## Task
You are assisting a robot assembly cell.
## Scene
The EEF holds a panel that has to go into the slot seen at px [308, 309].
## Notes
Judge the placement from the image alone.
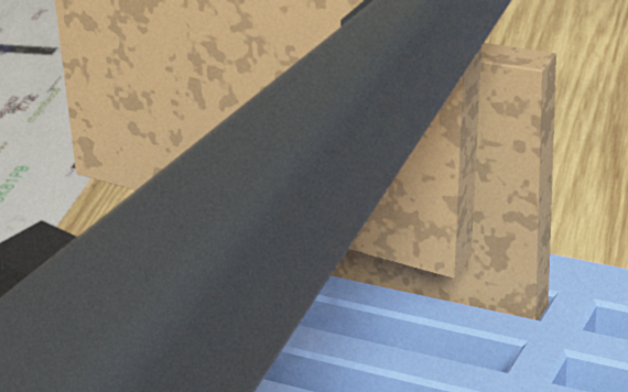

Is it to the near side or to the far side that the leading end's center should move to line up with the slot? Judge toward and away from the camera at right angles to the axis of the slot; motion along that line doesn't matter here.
near side
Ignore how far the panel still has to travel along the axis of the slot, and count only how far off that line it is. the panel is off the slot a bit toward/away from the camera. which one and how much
away, 6 mm
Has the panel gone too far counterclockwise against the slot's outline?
No
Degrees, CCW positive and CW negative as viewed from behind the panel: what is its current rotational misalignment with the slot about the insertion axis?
-2°
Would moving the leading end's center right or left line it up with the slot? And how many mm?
right, 5 mm
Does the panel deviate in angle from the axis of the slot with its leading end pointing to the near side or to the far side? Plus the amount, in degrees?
far side, 1°
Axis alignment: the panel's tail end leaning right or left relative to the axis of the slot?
right
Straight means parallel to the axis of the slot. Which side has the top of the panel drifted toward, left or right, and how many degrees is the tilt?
Right, 2°
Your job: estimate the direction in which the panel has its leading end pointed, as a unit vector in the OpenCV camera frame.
[0.00, 0.81, 0.59]
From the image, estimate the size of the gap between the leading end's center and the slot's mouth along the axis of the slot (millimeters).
11 mm
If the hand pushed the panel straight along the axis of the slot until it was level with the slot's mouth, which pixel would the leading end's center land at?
(271, 286)
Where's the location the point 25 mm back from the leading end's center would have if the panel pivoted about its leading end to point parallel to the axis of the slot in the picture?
(249, 41)
